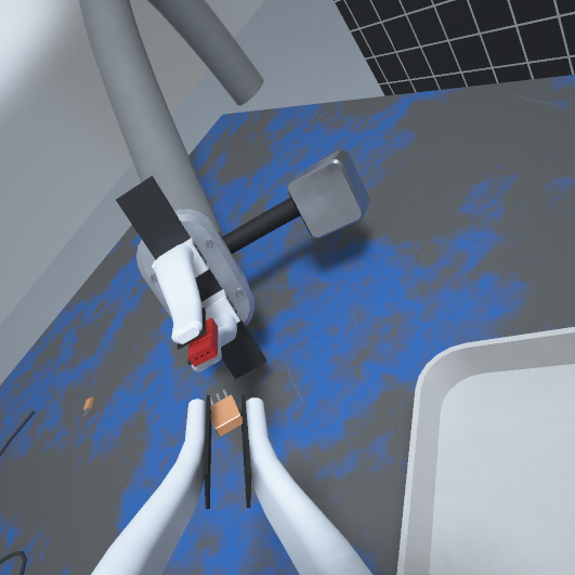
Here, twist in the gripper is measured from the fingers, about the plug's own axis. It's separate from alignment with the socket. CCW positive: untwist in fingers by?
-26°
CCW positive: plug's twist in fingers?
+26°
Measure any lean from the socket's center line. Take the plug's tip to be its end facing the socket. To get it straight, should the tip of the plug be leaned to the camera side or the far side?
Lean it 7° to the camera side.
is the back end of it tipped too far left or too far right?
right
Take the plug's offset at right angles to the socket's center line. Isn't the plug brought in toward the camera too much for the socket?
Yes
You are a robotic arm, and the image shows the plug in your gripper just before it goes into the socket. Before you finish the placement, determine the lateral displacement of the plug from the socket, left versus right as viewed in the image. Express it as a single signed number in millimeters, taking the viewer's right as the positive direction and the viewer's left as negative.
+5.7 mm
